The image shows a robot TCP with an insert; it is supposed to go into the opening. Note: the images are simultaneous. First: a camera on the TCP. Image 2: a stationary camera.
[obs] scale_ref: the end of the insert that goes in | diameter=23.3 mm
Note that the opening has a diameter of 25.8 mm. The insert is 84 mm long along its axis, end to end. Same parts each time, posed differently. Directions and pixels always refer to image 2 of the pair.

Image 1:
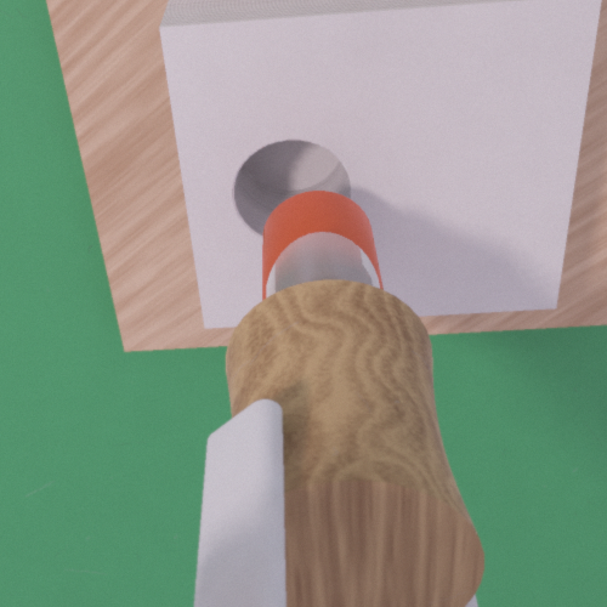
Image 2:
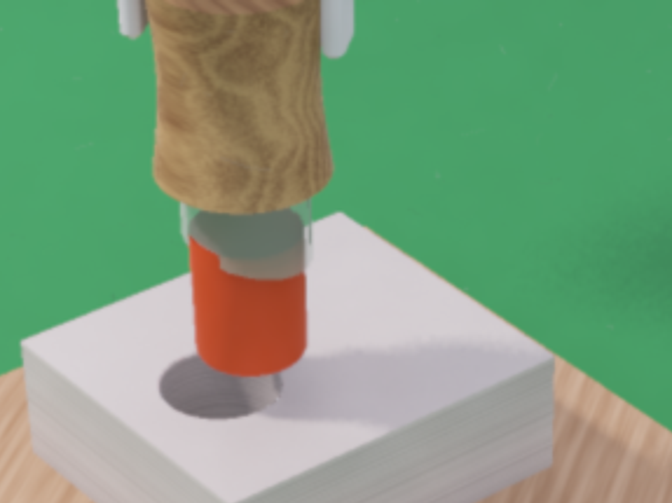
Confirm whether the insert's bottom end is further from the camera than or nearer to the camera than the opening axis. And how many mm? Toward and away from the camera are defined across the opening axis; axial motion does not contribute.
nearer, 1.5 mm
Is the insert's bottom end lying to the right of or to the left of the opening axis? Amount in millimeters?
right, 6.8 mm
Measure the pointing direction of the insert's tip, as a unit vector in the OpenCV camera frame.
[-0.04, 0.77, 0.64]

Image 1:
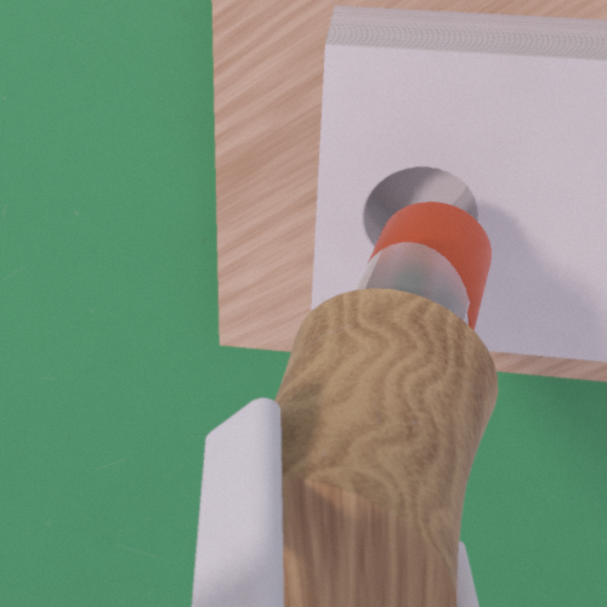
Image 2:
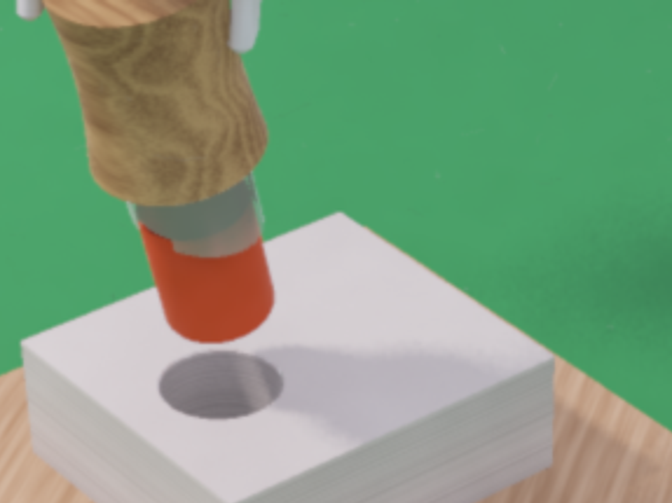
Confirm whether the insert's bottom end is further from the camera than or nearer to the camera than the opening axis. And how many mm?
further, 3.5 mm
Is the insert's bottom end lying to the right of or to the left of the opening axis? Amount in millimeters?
right, 0.9 mm
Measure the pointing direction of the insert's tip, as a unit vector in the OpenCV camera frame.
[0.09, 0.65, 0.75]

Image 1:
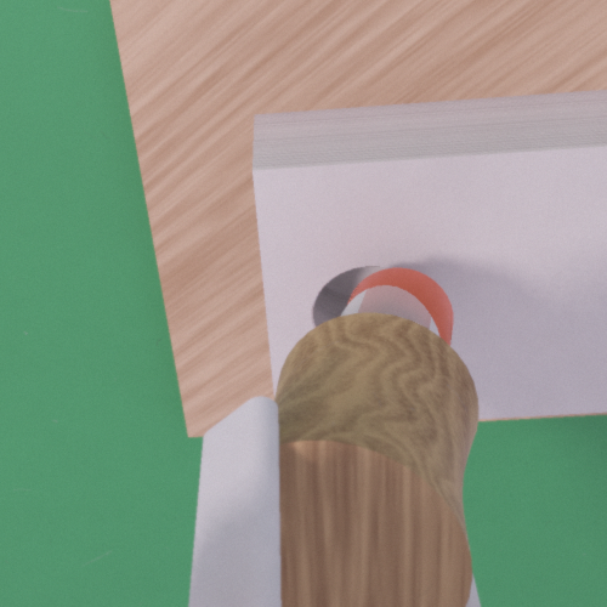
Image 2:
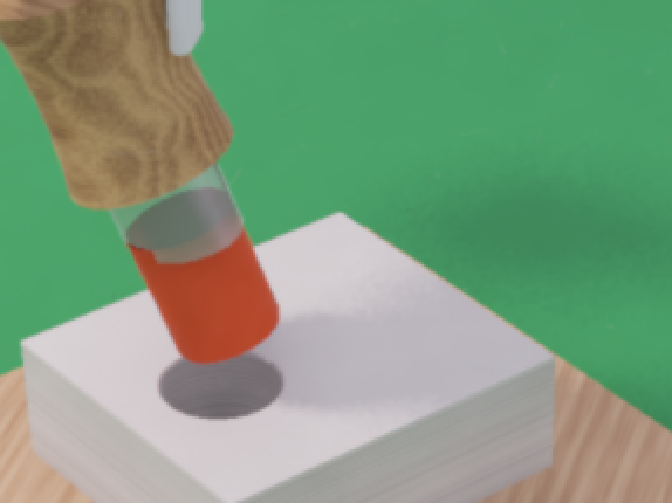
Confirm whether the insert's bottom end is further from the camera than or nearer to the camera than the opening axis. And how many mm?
further, 7.4 mm
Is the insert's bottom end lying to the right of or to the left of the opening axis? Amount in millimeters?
right, 2.6 mm
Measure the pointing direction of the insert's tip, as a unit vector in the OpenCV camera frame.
[0.30, 0.75, 0.59]

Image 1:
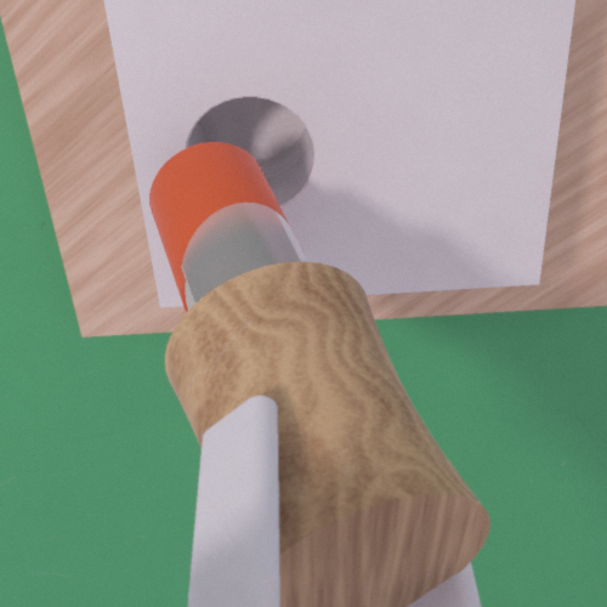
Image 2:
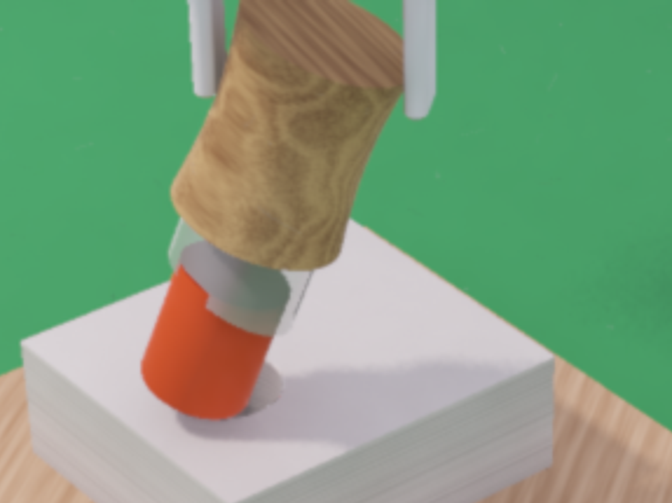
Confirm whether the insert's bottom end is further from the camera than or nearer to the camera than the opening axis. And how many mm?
nearer, 8.0 mm
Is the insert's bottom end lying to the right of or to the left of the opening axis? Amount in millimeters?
left, 5.7 mm
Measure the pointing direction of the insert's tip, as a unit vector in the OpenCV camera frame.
[-0.39, 0.73, 0.56]
